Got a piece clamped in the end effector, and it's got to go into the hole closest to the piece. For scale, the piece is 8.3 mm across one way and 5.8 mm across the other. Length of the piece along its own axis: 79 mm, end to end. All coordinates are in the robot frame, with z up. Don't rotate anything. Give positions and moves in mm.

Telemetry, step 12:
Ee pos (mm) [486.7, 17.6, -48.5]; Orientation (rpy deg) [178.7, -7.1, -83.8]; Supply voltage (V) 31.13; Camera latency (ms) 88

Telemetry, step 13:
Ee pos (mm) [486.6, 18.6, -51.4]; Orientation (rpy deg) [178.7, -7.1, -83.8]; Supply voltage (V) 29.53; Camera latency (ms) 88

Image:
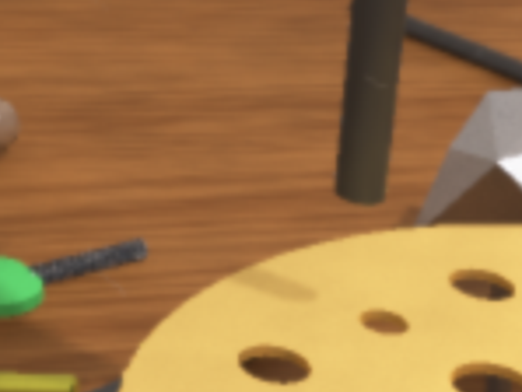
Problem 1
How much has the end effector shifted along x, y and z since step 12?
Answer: [-0.1, 1.0, -2.9]
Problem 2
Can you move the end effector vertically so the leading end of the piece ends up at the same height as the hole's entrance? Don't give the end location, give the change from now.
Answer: [0.0, 0.0, -21.8]
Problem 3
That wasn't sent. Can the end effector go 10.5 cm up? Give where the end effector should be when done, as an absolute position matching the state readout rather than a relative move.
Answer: [486.6, 18.6, 53.6]
